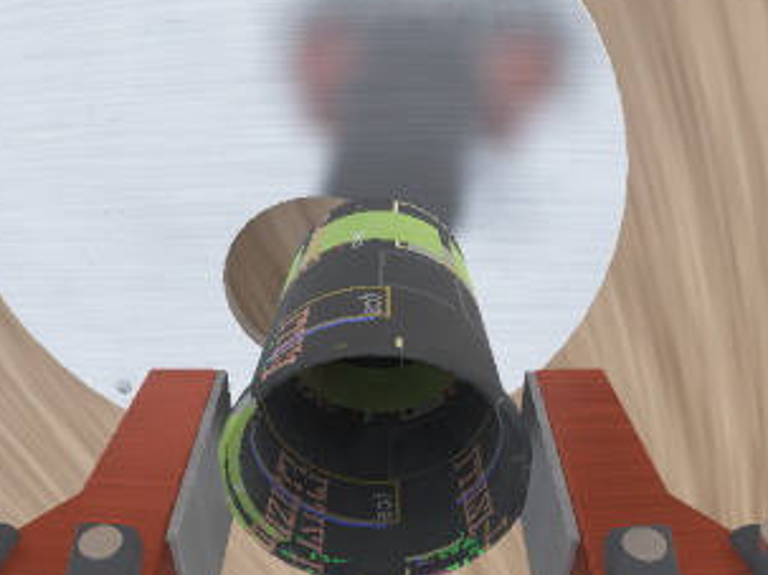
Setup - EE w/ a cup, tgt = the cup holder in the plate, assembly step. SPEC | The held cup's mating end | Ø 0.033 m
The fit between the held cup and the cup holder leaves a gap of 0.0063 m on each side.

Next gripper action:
Swing the cup's tail end 3° left and 6° farther from the camera, pivoting on its tip. Shift the cup 10 mm left and 15 mm farther from the camera. Then slide it straight in.
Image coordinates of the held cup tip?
[379, 277]
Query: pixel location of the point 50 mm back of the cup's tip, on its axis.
[375, 442]
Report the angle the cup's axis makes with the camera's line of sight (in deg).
27°
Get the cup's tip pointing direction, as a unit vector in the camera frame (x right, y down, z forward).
[0.00, -0.50, 0.86]
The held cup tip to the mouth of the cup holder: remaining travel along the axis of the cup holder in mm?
14 mm
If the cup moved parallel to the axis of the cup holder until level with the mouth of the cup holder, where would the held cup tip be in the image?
[384, 241]
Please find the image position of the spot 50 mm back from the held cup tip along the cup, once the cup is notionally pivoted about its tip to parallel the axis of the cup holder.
[352, 468]
